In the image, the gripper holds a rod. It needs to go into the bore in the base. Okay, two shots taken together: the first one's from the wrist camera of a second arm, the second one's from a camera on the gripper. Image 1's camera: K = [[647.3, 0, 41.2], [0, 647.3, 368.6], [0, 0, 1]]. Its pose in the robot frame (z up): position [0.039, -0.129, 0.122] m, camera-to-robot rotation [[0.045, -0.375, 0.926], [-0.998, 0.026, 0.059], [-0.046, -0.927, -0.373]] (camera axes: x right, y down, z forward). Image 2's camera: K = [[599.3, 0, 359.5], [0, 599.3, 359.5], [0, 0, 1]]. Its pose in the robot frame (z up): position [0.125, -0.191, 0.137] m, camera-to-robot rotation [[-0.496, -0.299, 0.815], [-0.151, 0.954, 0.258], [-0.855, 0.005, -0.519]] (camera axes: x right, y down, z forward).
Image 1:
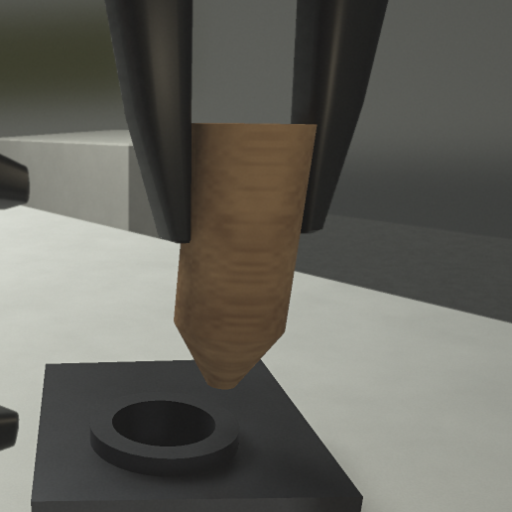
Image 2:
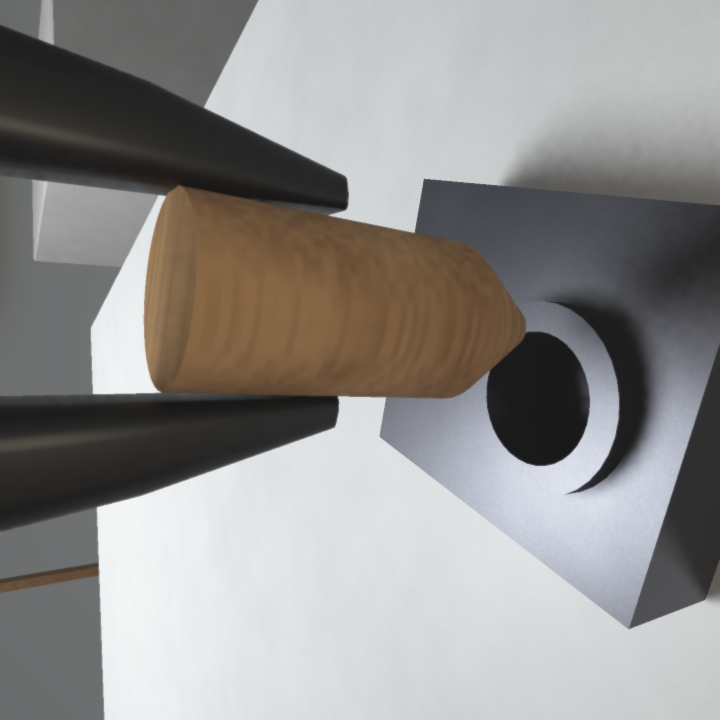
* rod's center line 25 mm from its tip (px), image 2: [414, 317]
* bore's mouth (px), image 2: [533, 398]
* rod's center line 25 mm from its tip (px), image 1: [231, 299]
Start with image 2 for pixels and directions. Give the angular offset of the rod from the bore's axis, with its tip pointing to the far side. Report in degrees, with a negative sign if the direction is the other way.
0
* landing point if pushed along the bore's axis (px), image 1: [218, 421]
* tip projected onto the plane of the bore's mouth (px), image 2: [551, 329]
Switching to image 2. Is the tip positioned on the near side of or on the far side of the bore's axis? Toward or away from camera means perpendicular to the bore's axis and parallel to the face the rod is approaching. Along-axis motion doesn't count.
near side
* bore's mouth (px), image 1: [163, 421]
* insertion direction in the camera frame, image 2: [0.85, -0.01, 0.52]
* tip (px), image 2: [511, 327]
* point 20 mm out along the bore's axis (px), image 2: [465, 402]
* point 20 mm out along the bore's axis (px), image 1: [164, 359]
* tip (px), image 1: [221, 383]
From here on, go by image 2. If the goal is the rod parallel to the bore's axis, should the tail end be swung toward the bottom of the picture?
yes
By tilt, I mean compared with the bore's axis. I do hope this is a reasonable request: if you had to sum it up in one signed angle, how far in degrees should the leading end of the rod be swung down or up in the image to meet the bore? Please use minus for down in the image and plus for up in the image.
+3°
